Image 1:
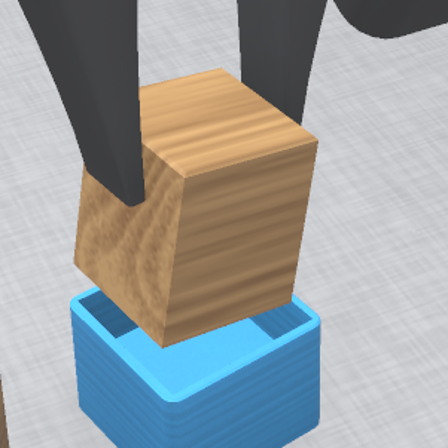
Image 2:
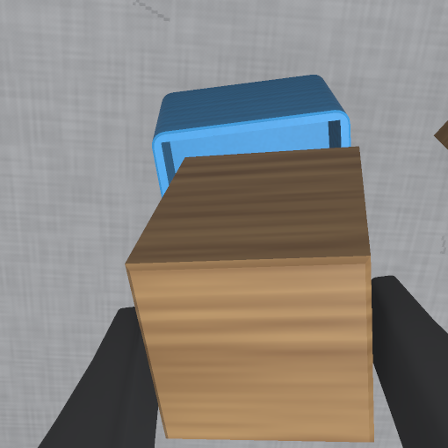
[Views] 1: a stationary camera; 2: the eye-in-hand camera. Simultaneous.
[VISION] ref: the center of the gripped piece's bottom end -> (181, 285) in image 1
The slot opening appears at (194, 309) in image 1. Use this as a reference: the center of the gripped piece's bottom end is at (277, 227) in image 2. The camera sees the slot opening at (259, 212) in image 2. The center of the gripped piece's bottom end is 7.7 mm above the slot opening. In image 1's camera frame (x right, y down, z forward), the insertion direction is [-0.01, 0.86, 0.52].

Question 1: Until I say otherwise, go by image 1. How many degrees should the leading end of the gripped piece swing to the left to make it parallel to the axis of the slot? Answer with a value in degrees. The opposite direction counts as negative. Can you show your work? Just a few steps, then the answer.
Leading end at (181, 285)
30 mm back along its center line: (200, 150)
If it were straight, that would be at (175, 158)
The difference has a component of 24.8 px to the right
At about 5.53 px/mm, that's 24.8 / 5.53 = 4.5 mm
Its rear end leans asin(4.5 / 30) = 9° that way, so its leading end points to the left
Answer: -9
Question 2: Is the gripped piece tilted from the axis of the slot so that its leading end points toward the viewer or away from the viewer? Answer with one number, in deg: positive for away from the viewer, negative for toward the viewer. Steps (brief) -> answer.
Leading end at (181, 285)
30 mm back along its center line: (200, 150)
If it were straight, that would be at (175, 158)
The difference has a component of 9.1 px away from the viewer
At about 3.26 px/mm, that's 9.1 / 3.26 = 2.8 mm
Its rear end leans asin(2.8 / 30) = 5° that way, so its leading end points toward the viewer
Answer: -5
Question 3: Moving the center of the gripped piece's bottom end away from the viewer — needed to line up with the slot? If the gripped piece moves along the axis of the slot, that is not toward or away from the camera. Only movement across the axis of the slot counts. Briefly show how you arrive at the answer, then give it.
Image 1: leading end at (181, 285), slot at (194, 309)
Image 2: leading end at (277, 227), slot at (259, 212)
Let g be the gap along the axis, d the offset away from image 1's camera, and s the offset to the right in image 1
s ≈ -2.2 mm
In image 1 it looks 4.6 mm out along the axis: 0.75 g + 0.66 d = 4.6
In image 2 it looks 2.8 mm across the axis (right is positive): -0.59 d - 0.81 s = 2.8
Solving: g = 7.7 mm, d = -1.7 mm
Answer: yes
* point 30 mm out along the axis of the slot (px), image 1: (189, 186)
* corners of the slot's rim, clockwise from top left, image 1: (77, 300), (213, 234), (312, 319), (172, 394)
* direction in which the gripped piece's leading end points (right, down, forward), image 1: [-0.15, 0.90, 0.42]
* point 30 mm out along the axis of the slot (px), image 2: (274, 298)
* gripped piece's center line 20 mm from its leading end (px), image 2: (267, 288)
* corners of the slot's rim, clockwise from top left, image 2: (160, 142), (340, 119), (346, 273), (188, 292)
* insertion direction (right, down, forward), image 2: [-0.04, -0.47, 0.88]
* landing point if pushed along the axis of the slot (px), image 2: (273, 209)
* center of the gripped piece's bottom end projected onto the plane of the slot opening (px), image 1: (183, 316)
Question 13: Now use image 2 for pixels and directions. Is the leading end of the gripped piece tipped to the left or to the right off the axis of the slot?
right
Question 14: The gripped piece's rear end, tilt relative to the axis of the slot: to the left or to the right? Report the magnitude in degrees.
left, 10°
